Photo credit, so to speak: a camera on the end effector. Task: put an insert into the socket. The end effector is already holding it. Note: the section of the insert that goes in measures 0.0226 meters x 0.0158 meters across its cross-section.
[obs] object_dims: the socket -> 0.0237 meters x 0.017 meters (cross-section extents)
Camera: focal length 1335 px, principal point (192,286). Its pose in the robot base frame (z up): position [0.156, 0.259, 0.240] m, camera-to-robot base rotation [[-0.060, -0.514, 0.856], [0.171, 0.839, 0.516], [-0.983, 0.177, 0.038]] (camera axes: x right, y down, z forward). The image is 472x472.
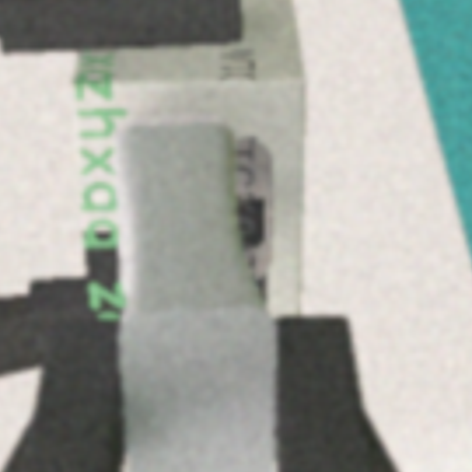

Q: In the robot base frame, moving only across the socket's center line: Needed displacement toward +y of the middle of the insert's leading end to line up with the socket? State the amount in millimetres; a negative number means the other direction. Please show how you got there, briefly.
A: Move to the right ≈ 6.1 mm, along [-0.07, 0.18, -0.98]
Move further from the camera ≈ 5.6 mm, along [0.01, 0.98, 0.18]
y: 6.1 × 0.18 + 5.6 × 0.98 = 6.6 mm
Final answer: 6.6
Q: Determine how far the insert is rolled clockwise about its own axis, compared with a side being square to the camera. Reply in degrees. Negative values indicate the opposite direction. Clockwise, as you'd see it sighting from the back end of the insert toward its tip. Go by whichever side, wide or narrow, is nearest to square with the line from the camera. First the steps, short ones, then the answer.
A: Across its tip, its midline runs from (120,186) to (225,180)
Square to the camera, that would run from (120,189) to (225,177)
So it's rolled about 4° clockwise
Final answer: 4
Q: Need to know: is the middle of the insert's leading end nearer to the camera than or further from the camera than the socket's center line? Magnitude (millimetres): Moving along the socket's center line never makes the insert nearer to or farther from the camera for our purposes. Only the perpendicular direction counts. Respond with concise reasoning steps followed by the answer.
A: Tip at (173,183), socket at (214,212)
Gap along the axis ≈ 1.7 mm
Pushed straight in, it lands at (173,177)
Its miss has a component of 34.3 px nearer to the camera
Scale that way ≈ 6.12 px/mm
Offset = 34.3 / 6.12 = 5.6 mm
Final answer: Nearer, 5.6 mm
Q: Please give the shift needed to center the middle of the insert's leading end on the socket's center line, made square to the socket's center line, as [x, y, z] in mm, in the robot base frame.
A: [-0.3, 6.6, -4.9]
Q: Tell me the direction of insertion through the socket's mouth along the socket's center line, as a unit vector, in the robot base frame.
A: [1.00, 0.00, -0.07]
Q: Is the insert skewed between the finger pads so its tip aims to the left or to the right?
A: Left
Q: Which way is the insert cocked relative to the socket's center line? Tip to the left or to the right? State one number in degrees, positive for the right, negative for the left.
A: -4
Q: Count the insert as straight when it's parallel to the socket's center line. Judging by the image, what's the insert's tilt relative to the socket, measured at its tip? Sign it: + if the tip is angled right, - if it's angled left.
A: -4°
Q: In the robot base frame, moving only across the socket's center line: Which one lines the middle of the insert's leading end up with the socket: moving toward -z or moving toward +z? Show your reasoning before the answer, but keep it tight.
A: Move to the right ≈ 6.1 mm, along [-0.07, 0.18, -0.98]
Move further from the camera ≈ 5.6 mm, along [0.01, 0.98, 0.18]
z: 6.1 × -0.98 + 5.6 × 0.18 = -5.0 mm
Final answer: -z
